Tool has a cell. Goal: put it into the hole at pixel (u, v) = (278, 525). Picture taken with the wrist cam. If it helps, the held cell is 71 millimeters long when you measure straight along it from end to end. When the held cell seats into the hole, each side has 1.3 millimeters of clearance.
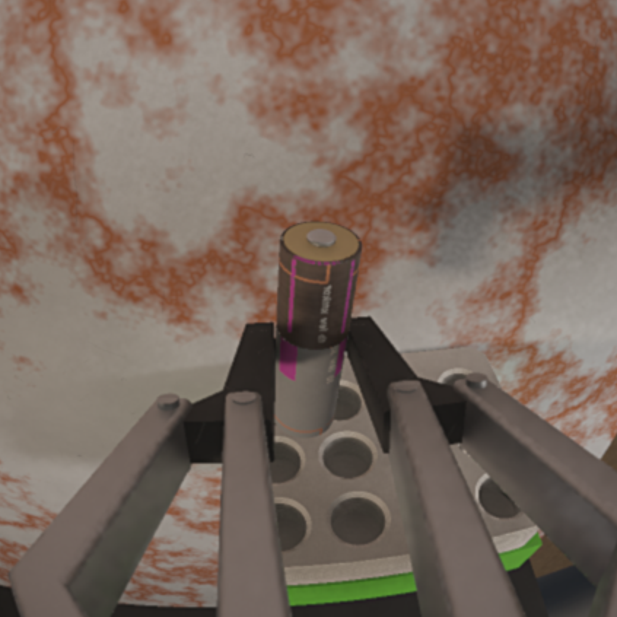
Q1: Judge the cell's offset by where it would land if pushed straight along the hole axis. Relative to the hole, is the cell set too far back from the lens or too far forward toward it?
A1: Too far back from the lens, 16.1 mm.

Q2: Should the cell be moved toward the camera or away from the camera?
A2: toward the camera

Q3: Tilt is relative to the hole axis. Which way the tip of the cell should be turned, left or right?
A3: It should be turned to the right.

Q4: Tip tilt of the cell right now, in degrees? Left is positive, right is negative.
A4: +4.0°

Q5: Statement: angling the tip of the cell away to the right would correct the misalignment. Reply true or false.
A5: true

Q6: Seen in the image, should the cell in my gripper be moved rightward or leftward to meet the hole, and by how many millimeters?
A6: Leftward, 11.7 mm

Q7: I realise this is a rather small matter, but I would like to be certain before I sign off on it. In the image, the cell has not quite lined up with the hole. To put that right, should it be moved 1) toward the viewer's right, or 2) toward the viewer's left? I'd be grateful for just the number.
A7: 2
